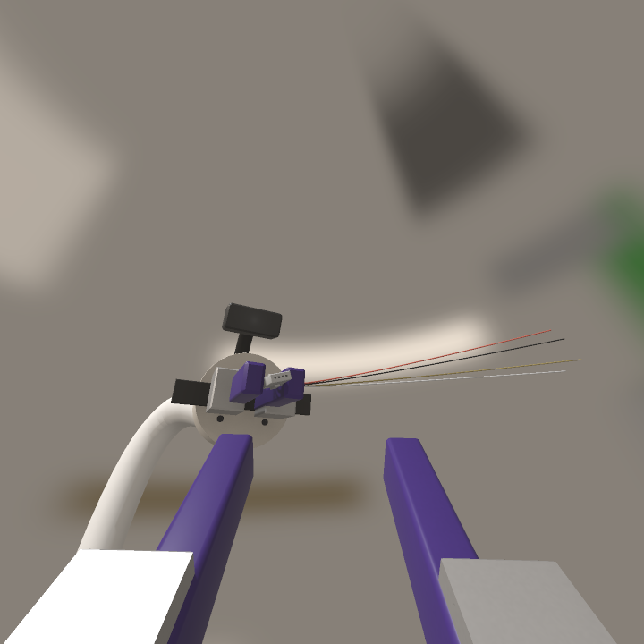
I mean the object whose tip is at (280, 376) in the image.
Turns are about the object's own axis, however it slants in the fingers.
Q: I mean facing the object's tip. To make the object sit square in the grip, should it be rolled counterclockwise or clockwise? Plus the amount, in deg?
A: 18 degrees clockwise
